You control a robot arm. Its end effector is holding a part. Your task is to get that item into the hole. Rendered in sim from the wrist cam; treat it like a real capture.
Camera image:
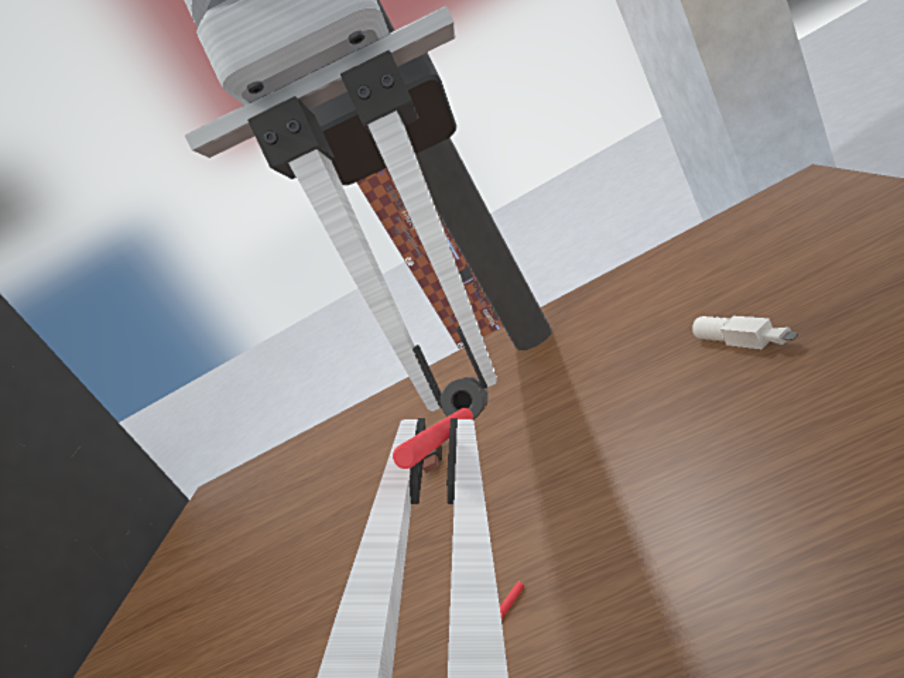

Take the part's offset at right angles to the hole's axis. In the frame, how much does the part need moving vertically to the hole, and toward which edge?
3.4 mm, toward the top edge
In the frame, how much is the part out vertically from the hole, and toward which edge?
3.4 mm, toward the bottom edge
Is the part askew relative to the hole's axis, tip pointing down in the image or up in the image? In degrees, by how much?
1 deg up
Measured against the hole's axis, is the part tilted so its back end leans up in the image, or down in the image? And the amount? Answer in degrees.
1 deg down
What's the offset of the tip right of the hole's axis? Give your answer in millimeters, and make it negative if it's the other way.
2.7
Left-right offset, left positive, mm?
-2.7 mm
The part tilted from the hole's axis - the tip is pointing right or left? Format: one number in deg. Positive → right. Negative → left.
4
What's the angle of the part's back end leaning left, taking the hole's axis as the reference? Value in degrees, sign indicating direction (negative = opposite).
4
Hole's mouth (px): (461,401)
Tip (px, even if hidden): (465,416)
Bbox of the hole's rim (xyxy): [452, 391, 471, 410]
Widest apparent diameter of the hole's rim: 20 px
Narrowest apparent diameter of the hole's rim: 19 px
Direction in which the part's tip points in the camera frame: [0.18, 0.01, 0.98]
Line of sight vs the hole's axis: 8 deg
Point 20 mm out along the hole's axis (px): (453,406)
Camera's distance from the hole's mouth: 18.6 cm
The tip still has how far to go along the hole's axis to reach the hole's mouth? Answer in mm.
Hard to tell when looking along the axis: probably 10 to 30 mm. A look from the side would help.
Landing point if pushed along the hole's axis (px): (470,411)
